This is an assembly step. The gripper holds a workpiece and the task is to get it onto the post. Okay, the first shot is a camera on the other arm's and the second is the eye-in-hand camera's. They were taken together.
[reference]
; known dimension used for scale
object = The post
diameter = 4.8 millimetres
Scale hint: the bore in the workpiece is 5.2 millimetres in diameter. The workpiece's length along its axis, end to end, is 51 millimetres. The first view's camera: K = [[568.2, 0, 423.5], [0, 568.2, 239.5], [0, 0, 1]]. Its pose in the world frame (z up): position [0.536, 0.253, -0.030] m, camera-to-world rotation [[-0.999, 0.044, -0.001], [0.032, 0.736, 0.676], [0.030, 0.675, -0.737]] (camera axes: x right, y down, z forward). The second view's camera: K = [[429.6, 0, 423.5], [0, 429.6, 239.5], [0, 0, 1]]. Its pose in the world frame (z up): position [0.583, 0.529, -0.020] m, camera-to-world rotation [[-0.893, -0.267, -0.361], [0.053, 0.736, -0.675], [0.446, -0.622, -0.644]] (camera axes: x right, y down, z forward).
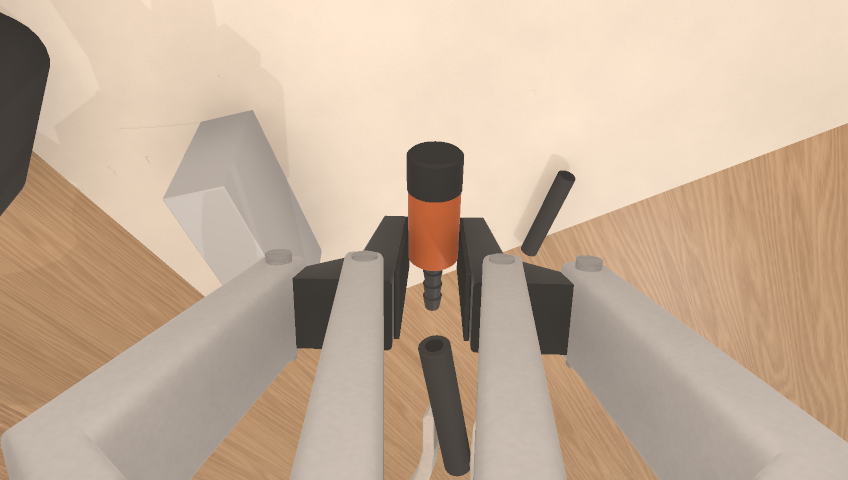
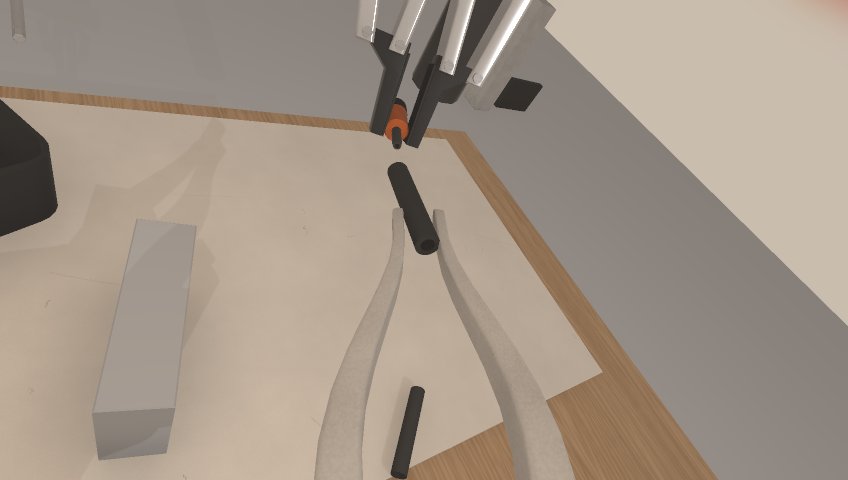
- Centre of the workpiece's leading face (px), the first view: (434, 345)
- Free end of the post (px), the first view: (432, 305)
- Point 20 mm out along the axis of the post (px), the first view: (430, 360)
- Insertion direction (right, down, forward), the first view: [0.01, -0.82, -0.57]
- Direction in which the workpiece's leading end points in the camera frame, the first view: [-0.16, -0.84, -0.51]
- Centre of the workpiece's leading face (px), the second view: (397, 170)
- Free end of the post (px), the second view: (397, 145)
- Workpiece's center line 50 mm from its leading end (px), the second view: (427, 243)
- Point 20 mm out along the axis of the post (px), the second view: (398, 167)
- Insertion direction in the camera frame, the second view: [-0.07, -0.64, 0.77]
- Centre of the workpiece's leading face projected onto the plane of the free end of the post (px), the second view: (396, 151)
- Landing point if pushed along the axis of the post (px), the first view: (435, 298)
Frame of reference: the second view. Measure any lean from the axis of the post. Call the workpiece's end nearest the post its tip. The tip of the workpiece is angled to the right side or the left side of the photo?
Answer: It is angled to the left side.
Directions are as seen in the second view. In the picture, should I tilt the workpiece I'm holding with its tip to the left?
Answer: No
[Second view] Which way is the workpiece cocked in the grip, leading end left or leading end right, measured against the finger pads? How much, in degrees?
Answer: Left, 10.4°
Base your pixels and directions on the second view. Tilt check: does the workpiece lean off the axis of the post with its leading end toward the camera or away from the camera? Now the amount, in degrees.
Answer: Toward, 0.6°
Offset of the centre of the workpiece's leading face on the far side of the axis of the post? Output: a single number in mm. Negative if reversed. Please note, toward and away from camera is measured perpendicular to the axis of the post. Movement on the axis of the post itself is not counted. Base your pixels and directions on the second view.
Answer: +3.1
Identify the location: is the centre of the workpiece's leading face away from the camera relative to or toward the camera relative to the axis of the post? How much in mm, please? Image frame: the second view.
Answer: Away, 3.1 mm
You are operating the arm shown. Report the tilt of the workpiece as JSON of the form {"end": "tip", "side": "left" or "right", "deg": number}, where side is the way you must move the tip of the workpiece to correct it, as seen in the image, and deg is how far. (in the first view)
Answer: {"end": "tip", "side": "right", "deg": 9.8}
